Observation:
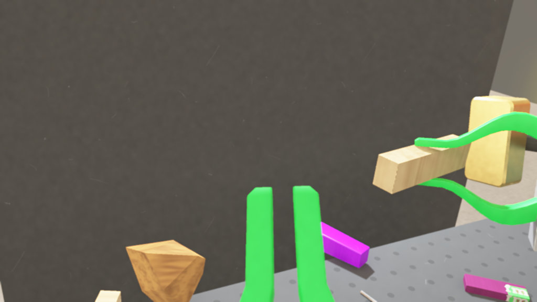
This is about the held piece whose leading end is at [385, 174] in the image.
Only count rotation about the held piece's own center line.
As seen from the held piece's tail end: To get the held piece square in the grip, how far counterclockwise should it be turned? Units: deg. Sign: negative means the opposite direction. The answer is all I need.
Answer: -9.7

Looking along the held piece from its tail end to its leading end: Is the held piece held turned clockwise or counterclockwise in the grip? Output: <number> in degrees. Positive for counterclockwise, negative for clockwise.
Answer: 9.7

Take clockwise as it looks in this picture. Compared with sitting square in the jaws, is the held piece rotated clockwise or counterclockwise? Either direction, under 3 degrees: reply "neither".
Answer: Clockwise
